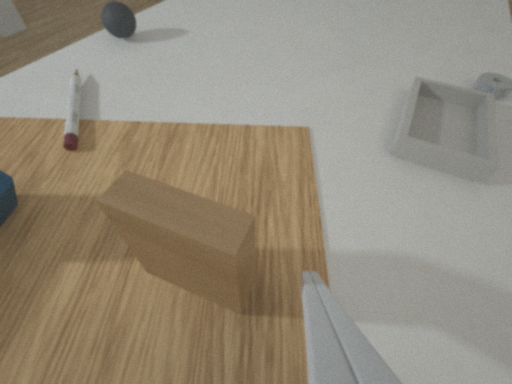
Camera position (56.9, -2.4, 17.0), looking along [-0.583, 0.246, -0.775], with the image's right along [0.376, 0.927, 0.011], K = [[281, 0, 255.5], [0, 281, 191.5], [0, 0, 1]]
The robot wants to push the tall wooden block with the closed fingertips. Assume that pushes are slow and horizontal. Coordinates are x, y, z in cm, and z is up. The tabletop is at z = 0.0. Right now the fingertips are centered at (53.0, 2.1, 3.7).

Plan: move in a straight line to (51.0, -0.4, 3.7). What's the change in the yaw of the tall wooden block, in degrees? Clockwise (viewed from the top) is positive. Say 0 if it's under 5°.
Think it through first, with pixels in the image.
The push goes from (308, 280) to (245, 262).
In the image, it goes mostly left.
The center of mass is at (189, 249).
The push's line passes through the center of mass.
Pushing left, through the center of mass, slides it with almost no turn.
Answer: 0

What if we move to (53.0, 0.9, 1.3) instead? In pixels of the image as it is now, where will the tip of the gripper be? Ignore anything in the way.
(281, 306)

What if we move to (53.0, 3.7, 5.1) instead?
(343, 256)
